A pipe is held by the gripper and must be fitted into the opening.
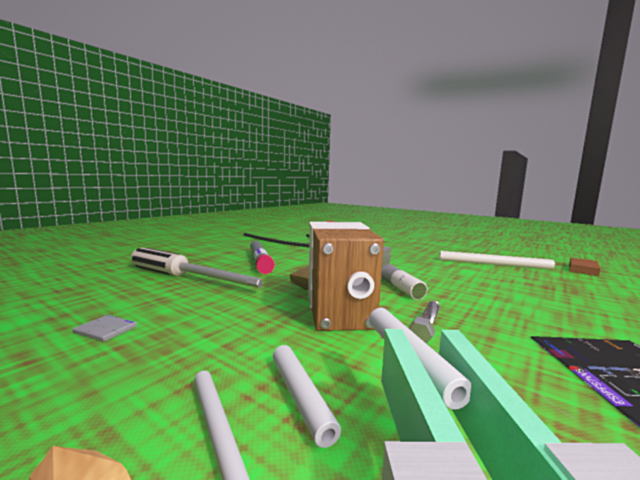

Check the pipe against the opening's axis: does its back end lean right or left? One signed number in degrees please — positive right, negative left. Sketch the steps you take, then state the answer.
Tip at [379, 318]
50 mm back along its center line: [450, 386]
If it were straight, that would be at [426, 392]
The difference has a component of 24.4 px right
At about 3.32 px/mm, that's 24.4 / 3.32 = 7.3 mm
Its back end leans asin(7.3 / 50) = 8° that way, so its tip points left
=> 8

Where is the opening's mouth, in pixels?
[361, 285]

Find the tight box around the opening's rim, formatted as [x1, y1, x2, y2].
[351, 276, 370, 294]

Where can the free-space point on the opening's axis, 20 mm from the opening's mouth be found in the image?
[369, 298]

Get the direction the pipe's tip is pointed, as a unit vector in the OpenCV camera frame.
[-0.24, -0.17, 0.96]

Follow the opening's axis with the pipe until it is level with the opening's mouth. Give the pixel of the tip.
[358, 285]

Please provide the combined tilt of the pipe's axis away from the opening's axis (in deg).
9
